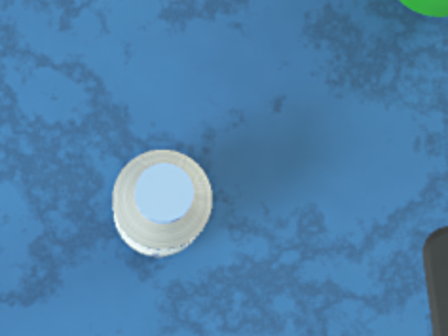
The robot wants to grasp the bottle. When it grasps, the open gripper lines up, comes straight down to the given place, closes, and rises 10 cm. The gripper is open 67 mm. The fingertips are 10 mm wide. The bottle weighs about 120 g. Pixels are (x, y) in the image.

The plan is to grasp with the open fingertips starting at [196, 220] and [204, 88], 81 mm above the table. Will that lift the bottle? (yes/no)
no
